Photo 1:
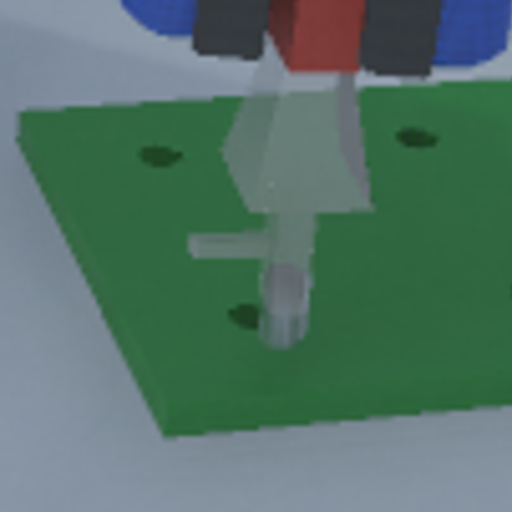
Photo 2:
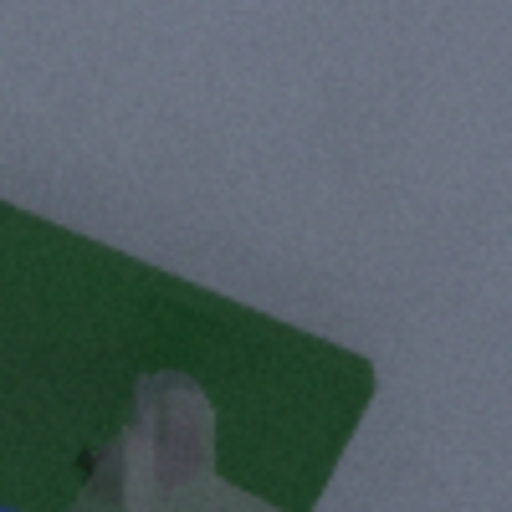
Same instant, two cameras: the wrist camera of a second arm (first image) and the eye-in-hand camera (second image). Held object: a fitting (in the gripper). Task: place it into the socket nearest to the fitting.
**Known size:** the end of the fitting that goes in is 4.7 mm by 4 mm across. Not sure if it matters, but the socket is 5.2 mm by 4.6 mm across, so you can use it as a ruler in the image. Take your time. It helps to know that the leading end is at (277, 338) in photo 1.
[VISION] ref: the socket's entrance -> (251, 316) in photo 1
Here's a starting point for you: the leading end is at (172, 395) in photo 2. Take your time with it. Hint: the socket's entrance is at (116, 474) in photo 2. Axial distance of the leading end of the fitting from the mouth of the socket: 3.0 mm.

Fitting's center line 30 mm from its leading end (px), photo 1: (307, 75)
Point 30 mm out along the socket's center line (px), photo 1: (284, 66)
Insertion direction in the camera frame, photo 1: [-0.05, 0.89, 0.45]
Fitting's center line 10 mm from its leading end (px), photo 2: (168, 479)
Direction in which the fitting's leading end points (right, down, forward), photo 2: [0.06, -0.26, 0.96]
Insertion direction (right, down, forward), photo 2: [0.04, -0.21, 0.98]
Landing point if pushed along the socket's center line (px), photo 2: (172, 375)
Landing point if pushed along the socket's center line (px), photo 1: (274, 363)

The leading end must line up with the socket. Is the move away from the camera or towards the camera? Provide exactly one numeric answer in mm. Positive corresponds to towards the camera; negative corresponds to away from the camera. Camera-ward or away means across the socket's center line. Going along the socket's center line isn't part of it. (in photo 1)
-7.8

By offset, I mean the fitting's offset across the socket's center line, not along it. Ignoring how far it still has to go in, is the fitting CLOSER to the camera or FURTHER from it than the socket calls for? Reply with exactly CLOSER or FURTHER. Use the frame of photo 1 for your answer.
CLOSER

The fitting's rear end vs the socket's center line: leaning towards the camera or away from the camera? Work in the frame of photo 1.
Away

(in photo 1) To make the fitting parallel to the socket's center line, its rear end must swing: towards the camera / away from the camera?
Towards

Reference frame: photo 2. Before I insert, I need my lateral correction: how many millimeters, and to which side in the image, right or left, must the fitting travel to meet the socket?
3.5 mm, left

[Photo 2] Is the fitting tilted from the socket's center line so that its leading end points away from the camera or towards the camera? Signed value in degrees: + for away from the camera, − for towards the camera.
-3

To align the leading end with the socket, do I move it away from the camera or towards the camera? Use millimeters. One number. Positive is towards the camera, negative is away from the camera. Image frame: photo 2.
-7.6

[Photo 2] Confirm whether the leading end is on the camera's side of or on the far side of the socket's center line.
Camera's side
